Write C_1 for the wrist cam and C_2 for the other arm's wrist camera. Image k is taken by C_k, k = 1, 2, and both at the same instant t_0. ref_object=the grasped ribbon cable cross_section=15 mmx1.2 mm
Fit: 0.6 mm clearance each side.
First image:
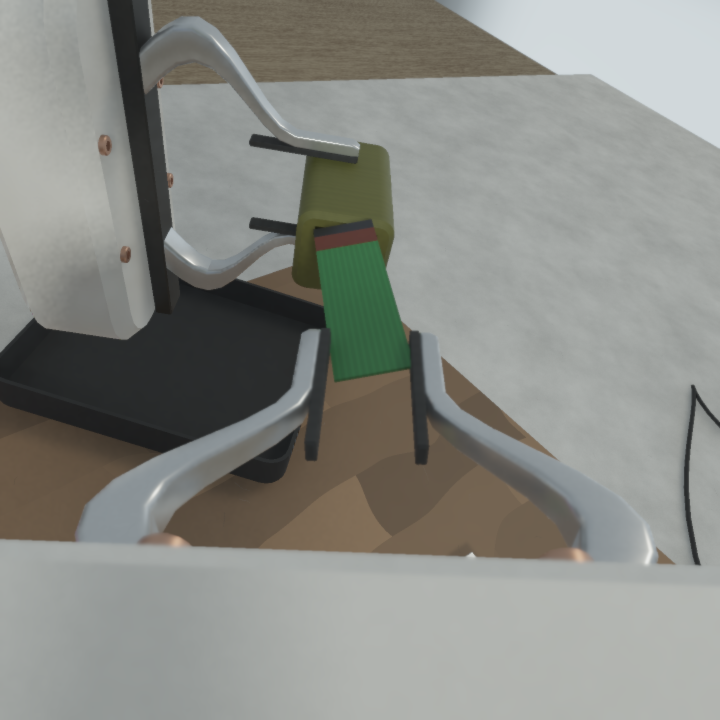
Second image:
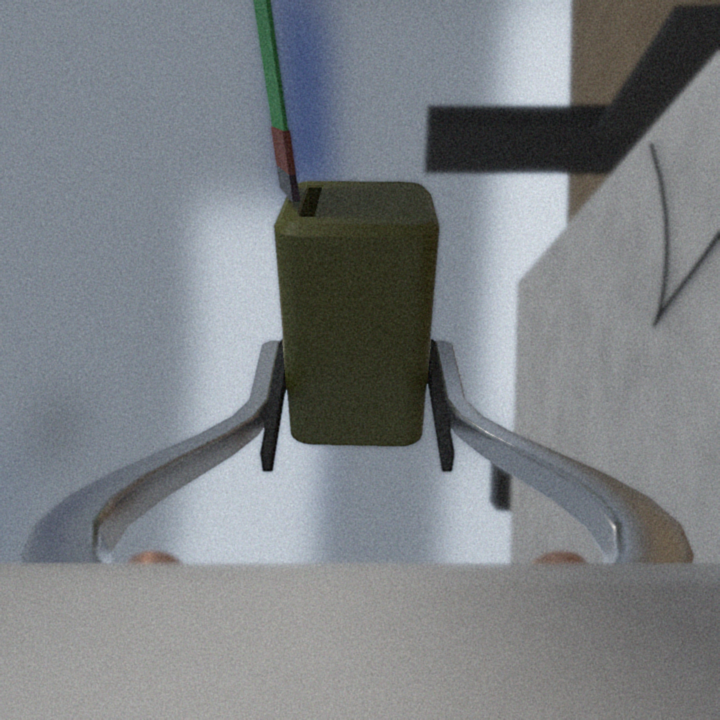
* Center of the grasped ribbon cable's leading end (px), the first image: [342, 226]
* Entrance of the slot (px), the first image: [345, 235]
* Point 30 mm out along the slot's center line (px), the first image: [343, 313]
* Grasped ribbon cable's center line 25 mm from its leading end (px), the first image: [354, 282]
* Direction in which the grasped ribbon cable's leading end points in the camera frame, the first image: [-0.13, -0.67, 0.73]
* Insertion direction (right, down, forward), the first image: [0.00, -0.73, 0.68]
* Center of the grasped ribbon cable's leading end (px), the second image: [289, 194]
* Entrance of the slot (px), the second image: [311, 199]
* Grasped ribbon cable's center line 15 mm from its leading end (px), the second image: [274, 92]
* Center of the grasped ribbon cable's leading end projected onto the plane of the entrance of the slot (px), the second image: [289, 201]
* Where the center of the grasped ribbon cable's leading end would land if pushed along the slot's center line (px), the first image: [342, 223]

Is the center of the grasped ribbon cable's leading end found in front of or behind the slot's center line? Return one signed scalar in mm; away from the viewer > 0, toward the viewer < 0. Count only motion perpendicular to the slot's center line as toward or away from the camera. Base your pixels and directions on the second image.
-0.8

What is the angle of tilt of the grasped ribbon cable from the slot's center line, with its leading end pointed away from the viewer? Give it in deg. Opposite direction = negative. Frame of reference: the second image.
-7

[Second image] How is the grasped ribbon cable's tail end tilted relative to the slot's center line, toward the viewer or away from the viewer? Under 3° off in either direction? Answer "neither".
Away

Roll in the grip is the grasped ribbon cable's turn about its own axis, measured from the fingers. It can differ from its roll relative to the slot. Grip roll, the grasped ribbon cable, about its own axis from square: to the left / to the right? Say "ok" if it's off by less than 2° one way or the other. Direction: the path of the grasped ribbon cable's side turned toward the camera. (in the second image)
Right

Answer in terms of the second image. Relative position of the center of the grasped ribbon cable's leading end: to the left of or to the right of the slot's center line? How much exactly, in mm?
Left, 3.5 mm

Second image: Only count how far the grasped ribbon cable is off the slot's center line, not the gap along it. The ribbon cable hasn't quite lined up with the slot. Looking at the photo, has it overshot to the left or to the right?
It has overshot to the left.

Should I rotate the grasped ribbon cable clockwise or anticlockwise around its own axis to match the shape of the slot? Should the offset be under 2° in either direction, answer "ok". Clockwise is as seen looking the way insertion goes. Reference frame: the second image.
Clockwise

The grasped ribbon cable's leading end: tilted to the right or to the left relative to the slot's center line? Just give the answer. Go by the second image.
Right

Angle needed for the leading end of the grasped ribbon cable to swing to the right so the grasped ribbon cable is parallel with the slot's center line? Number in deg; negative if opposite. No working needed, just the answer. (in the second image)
-5

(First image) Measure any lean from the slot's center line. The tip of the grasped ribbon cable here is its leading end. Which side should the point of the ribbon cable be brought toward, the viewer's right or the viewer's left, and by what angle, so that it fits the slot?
The viewer's right, 7°

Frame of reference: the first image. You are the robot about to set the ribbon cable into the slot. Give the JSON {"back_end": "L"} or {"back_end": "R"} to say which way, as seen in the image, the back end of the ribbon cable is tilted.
{"back_end": "R"}
